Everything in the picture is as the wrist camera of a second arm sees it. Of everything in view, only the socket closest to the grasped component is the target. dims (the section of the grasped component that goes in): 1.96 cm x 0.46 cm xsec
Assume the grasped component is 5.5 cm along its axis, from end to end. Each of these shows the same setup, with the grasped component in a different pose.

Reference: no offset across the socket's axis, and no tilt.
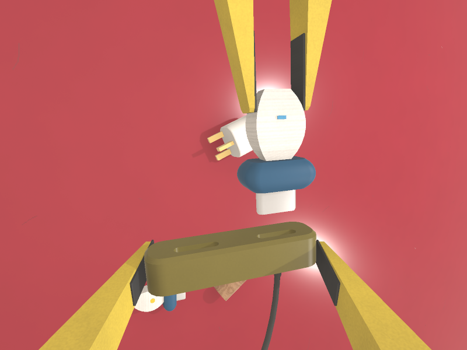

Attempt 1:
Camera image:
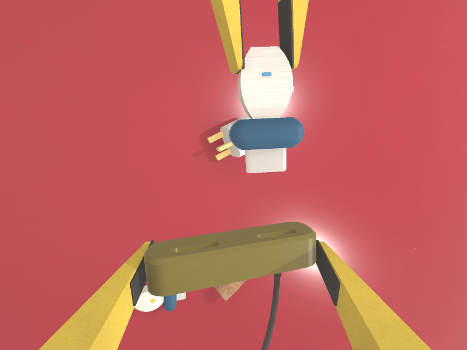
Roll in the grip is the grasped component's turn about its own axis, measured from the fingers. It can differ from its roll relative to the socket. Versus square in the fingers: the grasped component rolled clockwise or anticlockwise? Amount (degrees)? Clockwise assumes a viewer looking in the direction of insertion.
clockwise, 12.0°

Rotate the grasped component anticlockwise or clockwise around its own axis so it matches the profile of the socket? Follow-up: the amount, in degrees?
anticlockwise, 12.0°
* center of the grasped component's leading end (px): x=266, y=171
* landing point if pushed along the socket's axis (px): x=267, y=229
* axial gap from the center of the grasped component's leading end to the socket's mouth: 29.6 mm

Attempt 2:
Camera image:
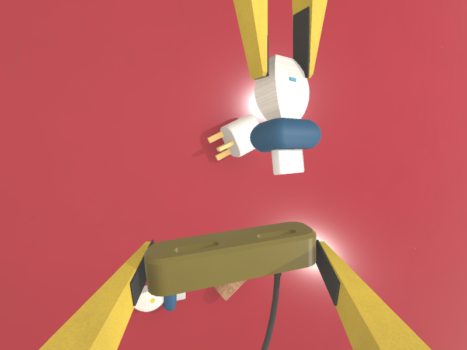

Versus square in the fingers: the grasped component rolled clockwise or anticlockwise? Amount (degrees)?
anticlockwise, 11.2°

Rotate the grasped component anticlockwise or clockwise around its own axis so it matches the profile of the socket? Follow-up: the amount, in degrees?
clockwise, 20.5°
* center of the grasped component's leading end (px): x=289, y=173
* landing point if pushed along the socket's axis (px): x=289, y=228
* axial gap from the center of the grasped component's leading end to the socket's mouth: 28.0 mm

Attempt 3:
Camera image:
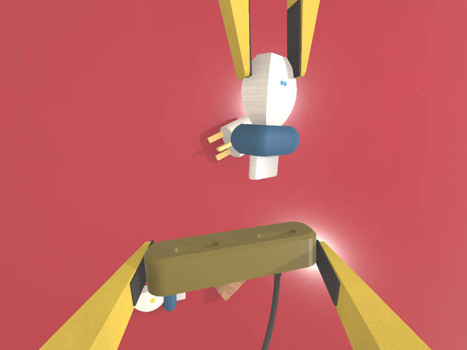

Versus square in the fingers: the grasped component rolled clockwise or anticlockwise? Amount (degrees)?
anticlockwise, 30.5°

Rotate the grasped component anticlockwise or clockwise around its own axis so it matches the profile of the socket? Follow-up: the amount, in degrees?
clockwise, 30.6°
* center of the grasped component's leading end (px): x=263, y=177
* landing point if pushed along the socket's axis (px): x=264, y=228
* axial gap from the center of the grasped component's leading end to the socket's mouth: 26.8 mm
